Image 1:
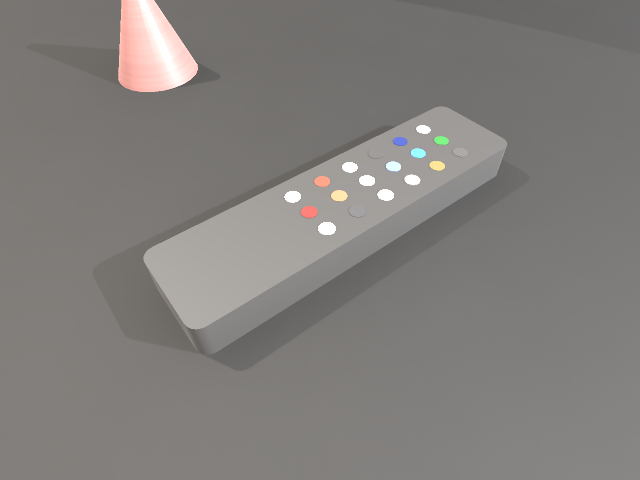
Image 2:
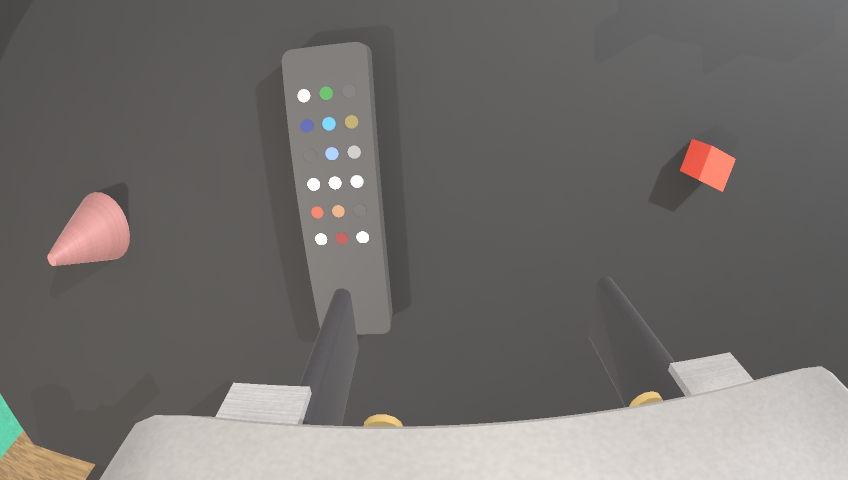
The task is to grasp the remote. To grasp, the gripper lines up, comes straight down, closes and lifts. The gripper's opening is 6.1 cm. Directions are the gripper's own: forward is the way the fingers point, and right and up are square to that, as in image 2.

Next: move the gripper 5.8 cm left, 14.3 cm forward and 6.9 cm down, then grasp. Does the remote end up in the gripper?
Yes

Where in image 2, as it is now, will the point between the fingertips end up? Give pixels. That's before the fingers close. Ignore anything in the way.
(359, 290)

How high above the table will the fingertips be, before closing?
0.5 cm

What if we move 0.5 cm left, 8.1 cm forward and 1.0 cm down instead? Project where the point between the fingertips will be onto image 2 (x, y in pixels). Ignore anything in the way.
(444, 235)

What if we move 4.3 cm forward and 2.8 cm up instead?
(462, 167)

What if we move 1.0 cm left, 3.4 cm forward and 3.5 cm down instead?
(438, 349)

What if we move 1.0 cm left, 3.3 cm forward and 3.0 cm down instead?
(436, 339)
